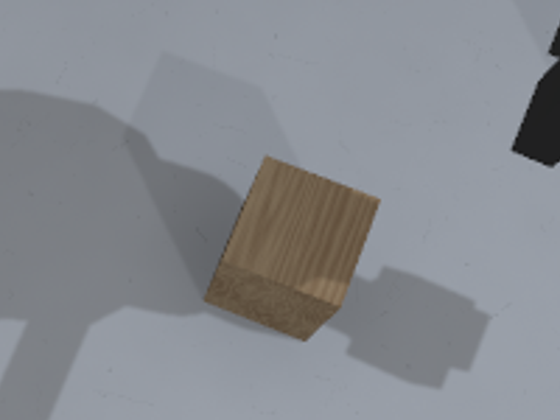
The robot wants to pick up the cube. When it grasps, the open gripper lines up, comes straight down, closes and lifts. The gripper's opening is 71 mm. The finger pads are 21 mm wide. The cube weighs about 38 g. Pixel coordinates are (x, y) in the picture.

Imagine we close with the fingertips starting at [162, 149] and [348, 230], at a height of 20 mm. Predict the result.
A finger hits the cube on the way in.
